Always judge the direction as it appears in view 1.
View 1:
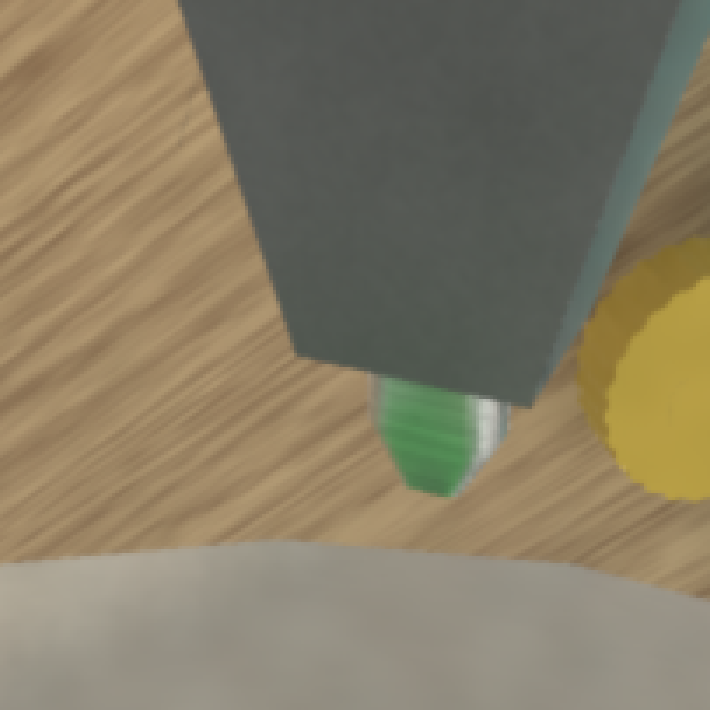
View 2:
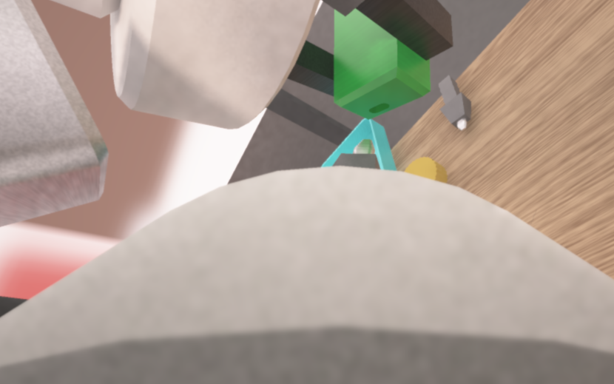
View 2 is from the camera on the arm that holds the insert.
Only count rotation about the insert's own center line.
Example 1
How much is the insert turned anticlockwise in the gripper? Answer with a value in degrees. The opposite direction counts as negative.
19
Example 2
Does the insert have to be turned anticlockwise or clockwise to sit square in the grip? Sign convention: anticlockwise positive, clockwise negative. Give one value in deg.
-19
